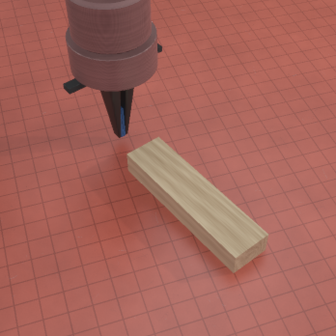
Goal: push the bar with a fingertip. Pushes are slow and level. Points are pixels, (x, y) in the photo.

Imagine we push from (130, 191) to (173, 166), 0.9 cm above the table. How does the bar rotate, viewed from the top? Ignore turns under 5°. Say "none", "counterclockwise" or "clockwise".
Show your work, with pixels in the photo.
In the photo, it goes mostly right.
The center of mass is at (193, 200).
The push's line passes above the center of mass.
Pushing right, above the center of mass, turns it clockwise.
Answer: clockwise
